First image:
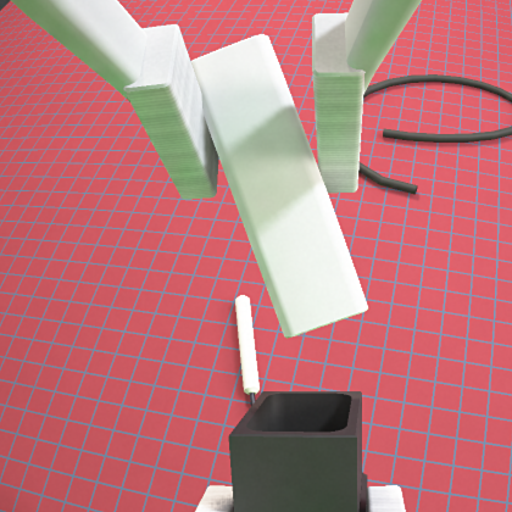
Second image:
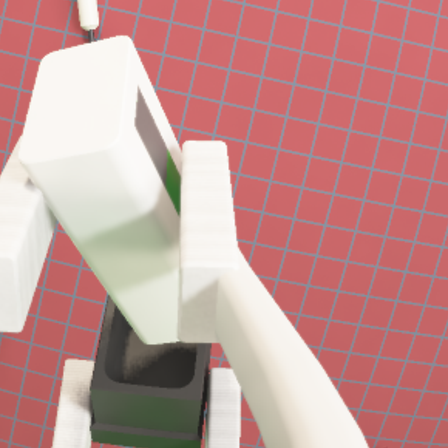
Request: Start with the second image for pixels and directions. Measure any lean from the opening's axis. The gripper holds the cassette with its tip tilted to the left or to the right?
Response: The tip is tilted to the right.
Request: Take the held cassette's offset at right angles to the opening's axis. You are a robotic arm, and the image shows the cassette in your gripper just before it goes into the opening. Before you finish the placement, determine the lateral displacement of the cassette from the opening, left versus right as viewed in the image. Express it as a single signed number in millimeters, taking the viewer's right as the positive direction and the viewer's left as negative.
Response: +6.2 mm
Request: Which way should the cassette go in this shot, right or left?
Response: It should go left.
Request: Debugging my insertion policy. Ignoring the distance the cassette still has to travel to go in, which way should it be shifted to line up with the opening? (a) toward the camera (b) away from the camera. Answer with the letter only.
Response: b
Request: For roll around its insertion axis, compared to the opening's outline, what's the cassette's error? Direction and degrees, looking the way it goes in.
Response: Counterclockwise 4°
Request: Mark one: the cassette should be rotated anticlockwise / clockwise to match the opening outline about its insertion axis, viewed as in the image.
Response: clockwise
